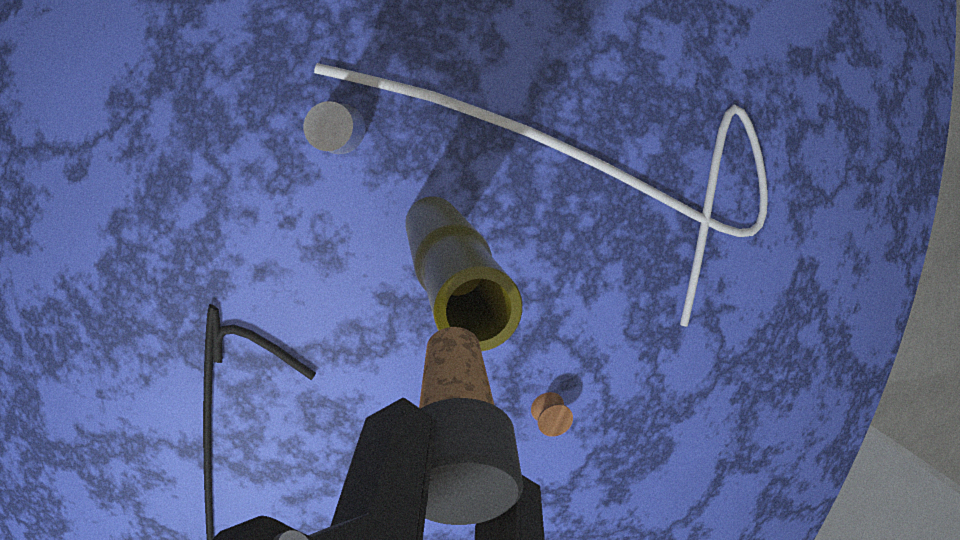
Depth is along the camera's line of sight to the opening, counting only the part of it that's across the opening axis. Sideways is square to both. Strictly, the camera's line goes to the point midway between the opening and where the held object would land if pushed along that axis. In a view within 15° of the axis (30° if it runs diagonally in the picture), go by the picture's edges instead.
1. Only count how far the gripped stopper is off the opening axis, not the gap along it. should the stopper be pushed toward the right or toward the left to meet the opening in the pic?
toward the right

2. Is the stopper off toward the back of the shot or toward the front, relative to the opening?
Toward the back

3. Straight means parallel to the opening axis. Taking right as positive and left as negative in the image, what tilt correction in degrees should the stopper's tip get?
-11°

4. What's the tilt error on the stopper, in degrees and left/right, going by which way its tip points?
11° right

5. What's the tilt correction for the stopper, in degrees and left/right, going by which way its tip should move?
11° left

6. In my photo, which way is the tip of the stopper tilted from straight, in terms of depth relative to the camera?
Toward the camera

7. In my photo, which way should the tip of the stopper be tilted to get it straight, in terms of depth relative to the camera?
Away from the camera

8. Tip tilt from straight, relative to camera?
14° toward the camera.
